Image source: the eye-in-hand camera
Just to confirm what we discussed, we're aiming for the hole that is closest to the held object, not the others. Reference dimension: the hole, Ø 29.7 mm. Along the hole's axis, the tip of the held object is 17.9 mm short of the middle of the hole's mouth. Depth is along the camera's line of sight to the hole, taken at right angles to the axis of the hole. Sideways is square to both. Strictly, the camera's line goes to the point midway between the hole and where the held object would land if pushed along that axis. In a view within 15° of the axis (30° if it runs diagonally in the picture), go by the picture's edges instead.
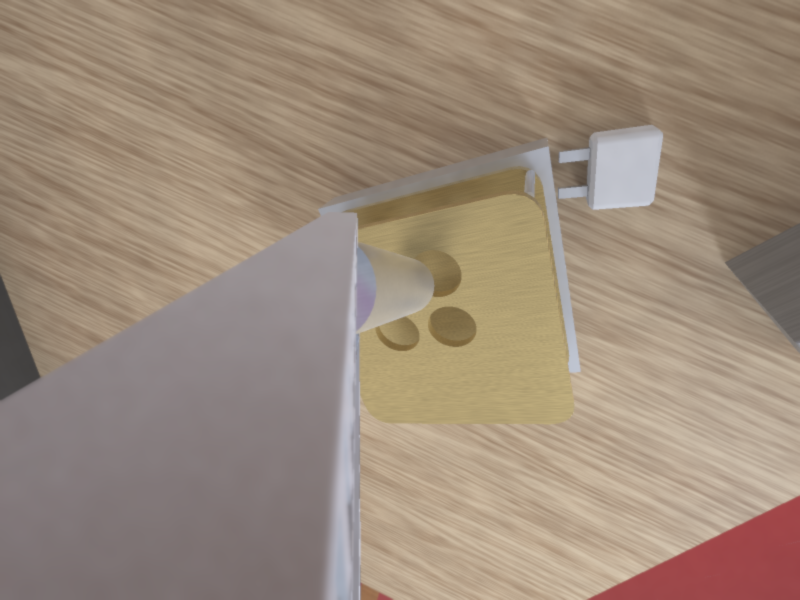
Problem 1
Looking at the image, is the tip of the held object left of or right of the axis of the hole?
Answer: Left
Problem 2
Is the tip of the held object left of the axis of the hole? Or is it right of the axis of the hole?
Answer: Left
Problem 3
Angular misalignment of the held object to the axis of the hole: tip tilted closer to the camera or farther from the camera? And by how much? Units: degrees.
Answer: 27.9° farther
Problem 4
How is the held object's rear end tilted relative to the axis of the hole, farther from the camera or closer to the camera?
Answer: Closer
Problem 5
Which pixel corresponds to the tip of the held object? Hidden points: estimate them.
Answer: (406, 286)
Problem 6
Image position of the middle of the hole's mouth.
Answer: (435, 274)
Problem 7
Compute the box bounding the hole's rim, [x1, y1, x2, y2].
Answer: [409, 250, 461, 297]
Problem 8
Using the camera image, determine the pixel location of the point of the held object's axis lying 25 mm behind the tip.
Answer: (394, 286)
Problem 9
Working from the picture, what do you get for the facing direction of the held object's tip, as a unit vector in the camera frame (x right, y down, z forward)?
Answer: [0.24, -0.04, 0.97]
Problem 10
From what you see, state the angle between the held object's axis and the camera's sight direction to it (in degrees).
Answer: 12.6
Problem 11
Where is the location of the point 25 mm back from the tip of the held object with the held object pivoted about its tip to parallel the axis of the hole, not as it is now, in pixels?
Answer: (392, 311)
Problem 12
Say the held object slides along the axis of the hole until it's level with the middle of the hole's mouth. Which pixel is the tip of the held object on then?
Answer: (415, 270)
